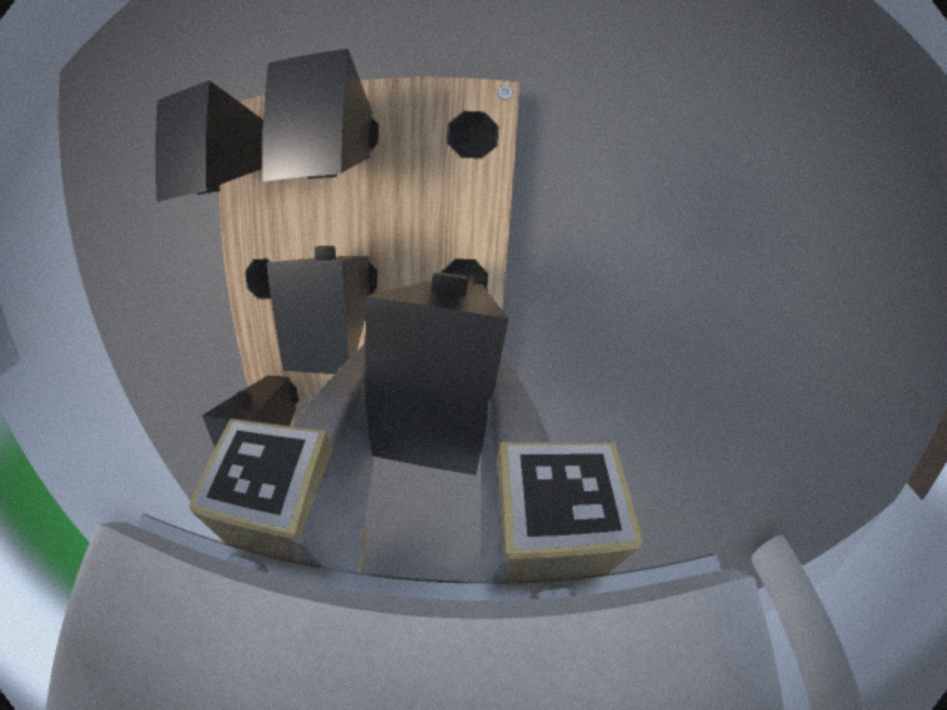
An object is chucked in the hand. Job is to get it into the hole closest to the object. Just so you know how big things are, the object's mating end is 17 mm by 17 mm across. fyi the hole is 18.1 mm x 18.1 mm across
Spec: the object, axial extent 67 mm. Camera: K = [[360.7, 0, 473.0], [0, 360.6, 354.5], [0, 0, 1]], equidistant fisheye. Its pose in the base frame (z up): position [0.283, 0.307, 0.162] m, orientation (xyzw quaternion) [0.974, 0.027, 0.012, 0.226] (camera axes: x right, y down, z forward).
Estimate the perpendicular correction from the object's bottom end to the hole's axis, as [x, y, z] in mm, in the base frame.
[0.2, -0.2, 0.0]
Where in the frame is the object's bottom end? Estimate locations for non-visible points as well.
[463, 294]
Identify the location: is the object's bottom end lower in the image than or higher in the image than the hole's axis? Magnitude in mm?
Higher, 0.2 mm
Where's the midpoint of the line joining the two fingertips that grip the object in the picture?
[435, 351]
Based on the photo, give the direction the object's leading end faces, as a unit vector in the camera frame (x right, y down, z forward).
[0.08, -0.43, 0.90]
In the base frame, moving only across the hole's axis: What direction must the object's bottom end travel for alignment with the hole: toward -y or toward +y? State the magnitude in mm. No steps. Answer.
-y, 0.2 mm
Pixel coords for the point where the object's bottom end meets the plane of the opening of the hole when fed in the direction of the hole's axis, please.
[463, 281]
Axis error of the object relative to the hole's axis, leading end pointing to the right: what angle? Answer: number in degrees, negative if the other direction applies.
5
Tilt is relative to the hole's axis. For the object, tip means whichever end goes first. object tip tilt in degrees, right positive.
5
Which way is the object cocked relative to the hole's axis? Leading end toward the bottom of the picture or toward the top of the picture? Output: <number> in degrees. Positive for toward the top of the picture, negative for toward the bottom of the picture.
0
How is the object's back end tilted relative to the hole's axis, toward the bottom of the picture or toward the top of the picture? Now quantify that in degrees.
0°
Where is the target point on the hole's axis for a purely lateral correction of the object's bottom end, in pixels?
[463, 295]
